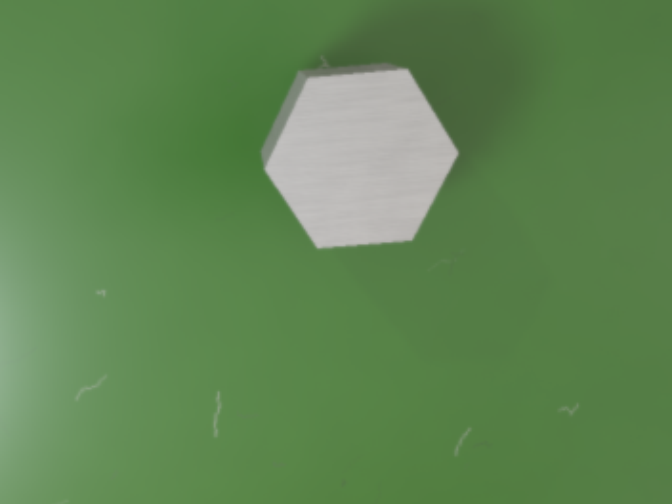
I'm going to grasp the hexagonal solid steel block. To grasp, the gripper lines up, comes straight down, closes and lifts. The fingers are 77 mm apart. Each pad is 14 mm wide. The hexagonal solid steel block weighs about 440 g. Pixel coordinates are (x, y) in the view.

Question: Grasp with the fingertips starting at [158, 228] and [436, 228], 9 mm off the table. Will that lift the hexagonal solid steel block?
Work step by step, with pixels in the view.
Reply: Way in: clear.
The fingers overlap it by 30 mm from their tips.
They only catch its edge, so the first finger pushes it aside.
Answer: No
